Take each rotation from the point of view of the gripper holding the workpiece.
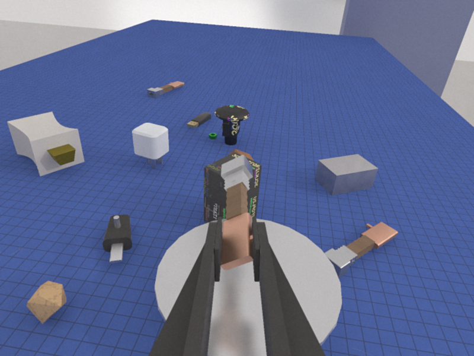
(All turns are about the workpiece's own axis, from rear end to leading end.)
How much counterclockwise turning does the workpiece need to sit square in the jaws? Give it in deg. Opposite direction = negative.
-31

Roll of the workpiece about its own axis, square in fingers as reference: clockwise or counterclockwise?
counterclockwise
